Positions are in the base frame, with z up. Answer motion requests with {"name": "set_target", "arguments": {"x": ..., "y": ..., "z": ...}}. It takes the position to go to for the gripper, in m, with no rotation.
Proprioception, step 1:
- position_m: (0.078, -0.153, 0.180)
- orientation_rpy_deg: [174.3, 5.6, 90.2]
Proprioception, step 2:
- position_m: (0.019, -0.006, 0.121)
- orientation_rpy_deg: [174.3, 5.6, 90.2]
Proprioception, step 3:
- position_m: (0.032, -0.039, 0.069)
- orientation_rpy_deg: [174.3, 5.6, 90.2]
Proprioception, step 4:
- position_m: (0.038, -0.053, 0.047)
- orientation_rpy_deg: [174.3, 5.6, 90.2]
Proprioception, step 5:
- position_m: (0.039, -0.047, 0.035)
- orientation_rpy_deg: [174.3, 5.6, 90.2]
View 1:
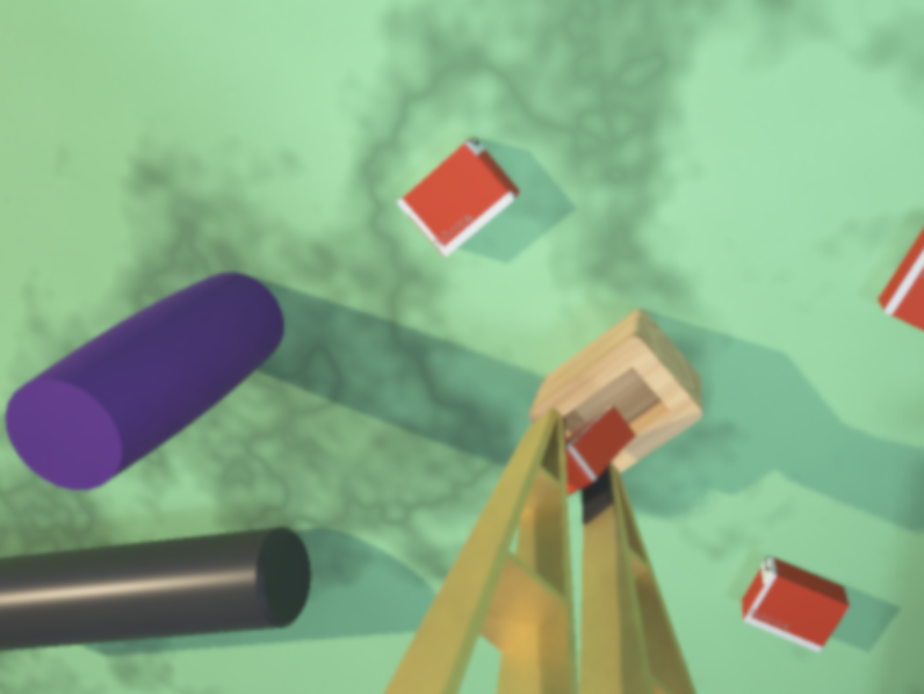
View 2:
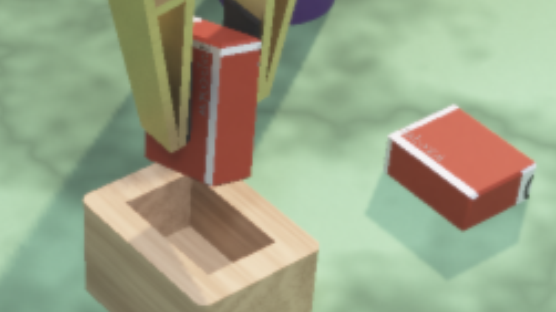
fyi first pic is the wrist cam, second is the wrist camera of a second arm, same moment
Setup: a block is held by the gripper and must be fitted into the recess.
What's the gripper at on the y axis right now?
-0.047 m
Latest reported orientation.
[174.3, 5.6, 90.2]
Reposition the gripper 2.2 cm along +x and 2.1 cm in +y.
{"name": "set_target", "arguments": {"x": 0.061, "y": -0.026, "z": 0.035}}
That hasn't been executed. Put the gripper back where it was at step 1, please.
{"name": "set_target", "arguments": {"x": 0.078, "y": -0.153, "z": 0.180}}
